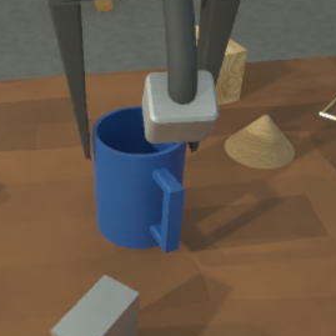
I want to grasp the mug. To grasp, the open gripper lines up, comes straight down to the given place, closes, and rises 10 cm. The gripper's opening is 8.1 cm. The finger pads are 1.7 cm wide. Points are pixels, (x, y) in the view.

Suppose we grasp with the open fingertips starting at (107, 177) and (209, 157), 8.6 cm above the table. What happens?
It slips out as the fingers close.
